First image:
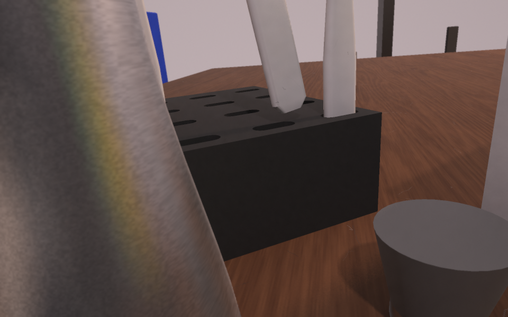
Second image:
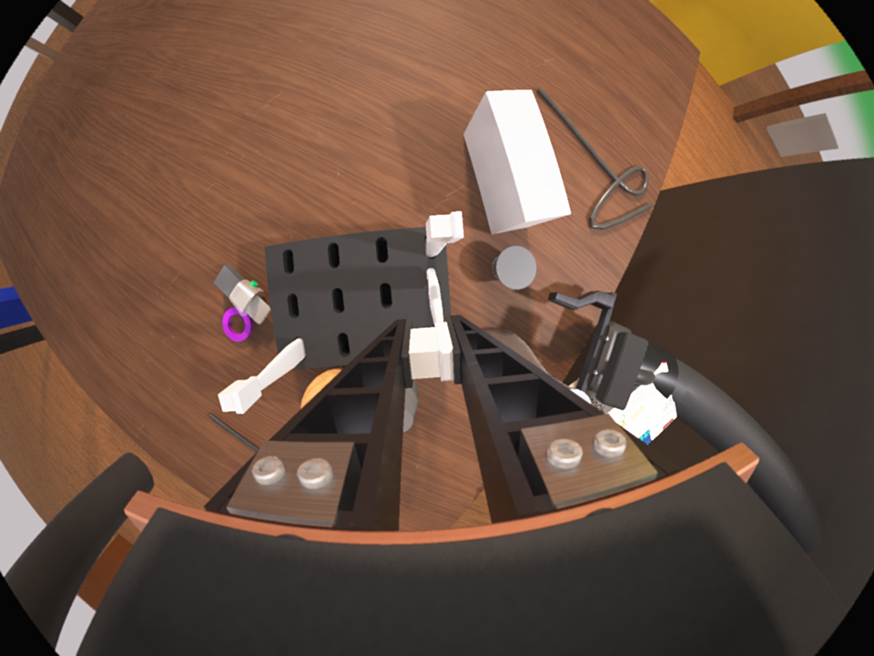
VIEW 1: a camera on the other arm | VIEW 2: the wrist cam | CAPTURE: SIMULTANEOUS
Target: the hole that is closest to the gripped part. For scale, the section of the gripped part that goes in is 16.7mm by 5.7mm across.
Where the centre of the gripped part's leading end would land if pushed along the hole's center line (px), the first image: (291, 121)
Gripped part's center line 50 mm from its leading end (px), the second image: (434, 294)
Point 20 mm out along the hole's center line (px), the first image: (271, 79)
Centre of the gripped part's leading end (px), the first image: (291, 110)
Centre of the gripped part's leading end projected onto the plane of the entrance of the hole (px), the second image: (430, 278)
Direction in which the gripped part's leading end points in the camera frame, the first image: [0.25, 0.92, 0.31]
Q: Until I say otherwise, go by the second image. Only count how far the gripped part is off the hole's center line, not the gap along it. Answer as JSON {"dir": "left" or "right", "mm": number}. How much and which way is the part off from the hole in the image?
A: {"dir": "left", "mm": 2.9}
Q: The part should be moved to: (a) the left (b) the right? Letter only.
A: b
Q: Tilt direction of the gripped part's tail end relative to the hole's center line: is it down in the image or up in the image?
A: Down
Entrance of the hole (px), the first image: (273, 125)
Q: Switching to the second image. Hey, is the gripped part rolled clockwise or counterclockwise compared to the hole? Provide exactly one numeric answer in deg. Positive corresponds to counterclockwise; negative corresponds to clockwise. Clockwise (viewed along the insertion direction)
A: 0
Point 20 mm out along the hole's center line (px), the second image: (437, 293)
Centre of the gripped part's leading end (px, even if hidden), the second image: (431, 278)
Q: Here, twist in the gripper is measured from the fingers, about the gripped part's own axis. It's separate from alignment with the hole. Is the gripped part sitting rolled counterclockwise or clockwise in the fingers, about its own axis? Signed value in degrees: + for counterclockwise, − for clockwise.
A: 0
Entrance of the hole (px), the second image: (434, 291)
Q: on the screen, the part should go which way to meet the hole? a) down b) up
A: a
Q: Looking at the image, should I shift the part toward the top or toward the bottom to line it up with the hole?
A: Shift it toward the bottom of the image.
